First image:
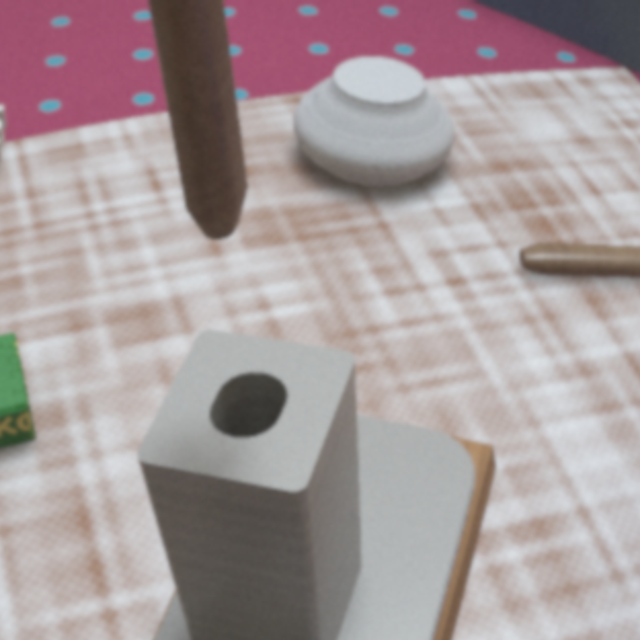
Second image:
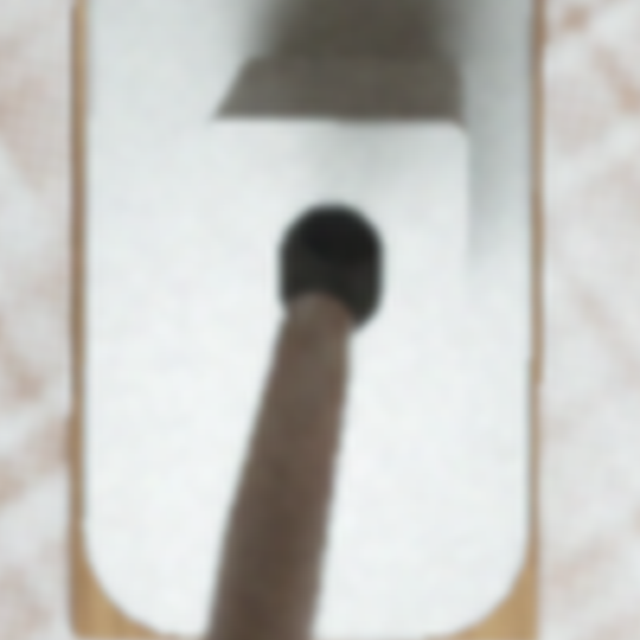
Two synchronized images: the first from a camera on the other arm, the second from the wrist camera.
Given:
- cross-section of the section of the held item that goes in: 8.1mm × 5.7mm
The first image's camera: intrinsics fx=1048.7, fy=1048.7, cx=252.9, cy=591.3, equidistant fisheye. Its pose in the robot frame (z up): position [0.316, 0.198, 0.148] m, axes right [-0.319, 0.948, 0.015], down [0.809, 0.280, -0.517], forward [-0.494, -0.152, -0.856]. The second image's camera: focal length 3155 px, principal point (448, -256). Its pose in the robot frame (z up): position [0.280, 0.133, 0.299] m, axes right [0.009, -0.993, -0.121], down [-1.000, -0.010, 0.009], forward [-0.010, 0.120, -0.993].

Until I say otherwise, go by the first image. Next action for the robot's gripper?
It's lined up and straight, so slide it straight in.
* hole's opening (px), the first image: (248, 404)
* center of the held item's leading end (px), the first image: (221, 226)
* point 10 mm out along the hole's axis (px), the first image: (239, 345)
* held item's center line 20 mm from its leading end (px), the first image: (195, 59)
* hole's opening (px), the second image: (331, 272)
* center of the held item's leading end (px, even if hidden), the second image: (317, 341)
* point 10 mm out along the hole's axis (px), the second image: (326, 295)
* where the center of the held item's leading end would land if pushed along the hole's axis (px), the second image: (331, 272)
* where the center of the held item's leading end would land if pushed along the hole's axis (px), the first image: (248, 404)
